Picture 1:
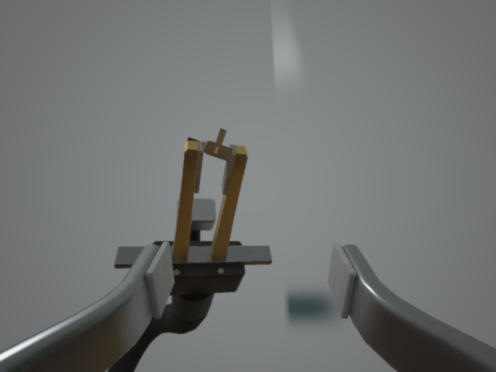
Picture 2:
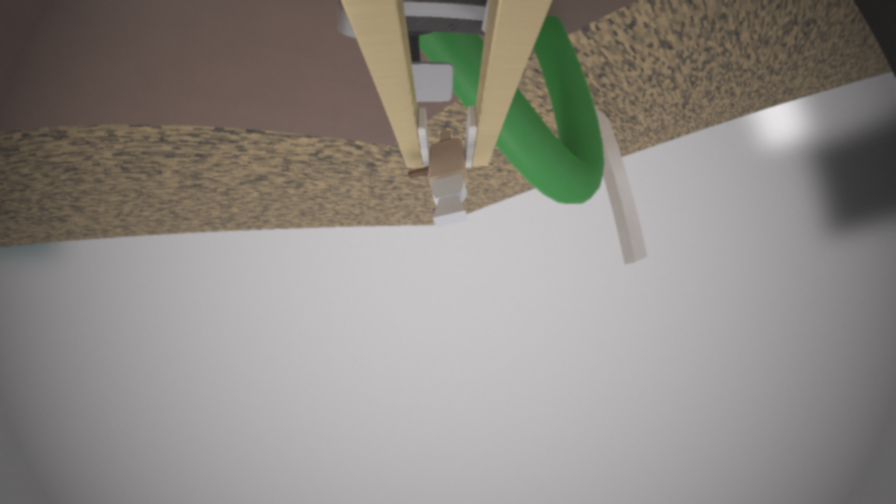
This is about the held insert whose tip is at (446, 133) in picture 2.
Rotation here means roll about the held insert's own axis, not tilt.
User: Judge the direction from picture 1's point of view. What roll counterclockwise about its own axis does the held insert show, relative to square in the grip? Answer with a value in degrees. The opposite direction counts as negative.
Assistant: -14.1

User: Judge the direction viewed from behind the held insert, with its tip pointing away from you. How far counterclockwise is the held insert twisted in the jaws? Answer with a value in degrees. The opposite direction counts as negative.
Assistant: 14.1
